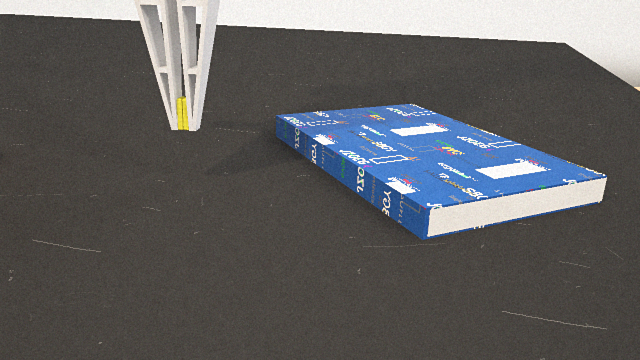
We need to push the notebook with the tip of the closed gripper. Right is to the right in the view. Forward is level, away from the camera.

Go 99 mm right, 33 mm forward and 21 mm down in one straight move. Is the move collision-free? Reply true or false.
false
